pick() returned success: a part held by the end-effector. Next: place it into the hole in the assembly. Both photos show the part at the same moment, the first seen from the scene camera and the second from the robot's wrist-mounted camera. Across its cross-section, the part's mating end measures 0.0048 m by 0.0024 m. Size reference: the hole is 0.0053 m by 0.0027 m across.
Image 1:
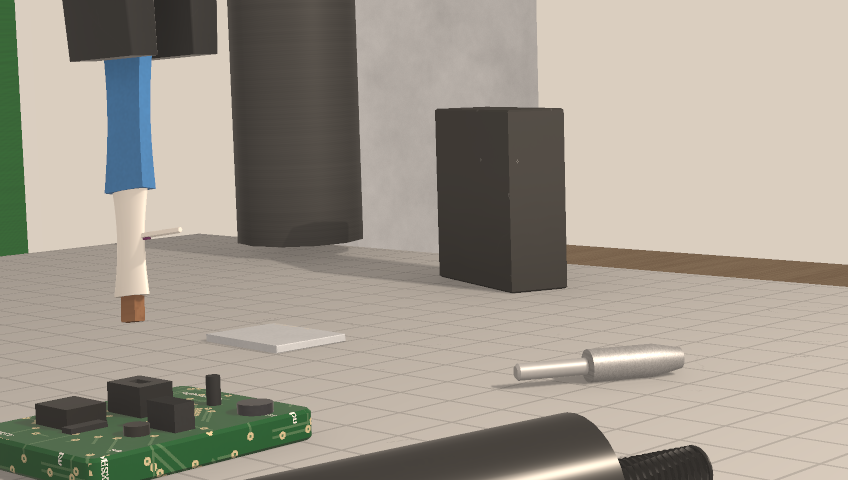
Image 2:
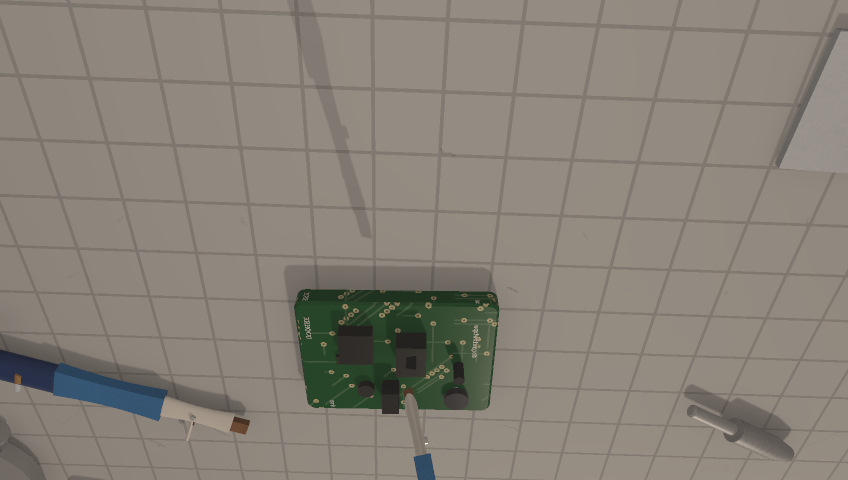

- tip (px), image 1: [132, 321]
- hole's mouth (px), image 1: [139, 381]
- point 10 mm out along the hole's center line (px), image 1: [137, 332]
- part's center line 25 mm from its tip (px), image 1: [130, 199]
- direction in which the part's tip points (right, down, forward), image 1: [0.04, 0.99, -0.13]
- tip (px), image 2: [408, 394]
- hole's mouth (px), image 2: [411, 363]
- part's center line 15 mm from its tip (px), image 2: [417, 435]
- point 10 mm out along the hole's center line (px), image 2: [410, 391]
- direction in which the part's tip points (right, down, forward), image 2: [-0.15, -0.42, 0.89]
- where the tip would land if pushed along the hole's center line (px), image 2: [409, 360]
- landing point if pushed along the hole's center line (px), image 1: [135, 380]
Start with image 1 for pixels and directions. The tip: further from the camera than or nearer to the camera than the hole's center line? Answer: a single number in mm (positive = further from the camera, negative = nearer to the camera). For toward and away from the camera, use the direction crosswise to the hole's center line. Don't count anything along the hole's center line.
1
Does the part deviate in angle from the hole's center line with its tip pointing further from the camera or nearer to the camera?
nearer
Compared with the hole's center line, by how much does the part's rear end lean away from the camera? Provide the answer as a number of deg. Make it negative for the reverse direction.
13.5
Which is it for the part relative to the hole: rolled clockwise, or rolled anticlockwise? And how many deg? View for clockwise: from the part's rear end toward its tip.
anticlockwise, 7.8°
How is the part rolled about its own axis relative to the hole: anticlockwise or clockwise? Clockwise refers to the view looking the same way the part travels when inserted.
anticlockwise
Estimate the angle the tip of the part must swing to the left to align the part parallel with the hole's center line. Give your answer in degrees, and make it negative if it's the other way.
-1.7
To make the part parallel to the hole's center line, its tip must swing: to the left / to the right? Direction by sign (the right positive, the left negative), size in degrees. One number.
1.7
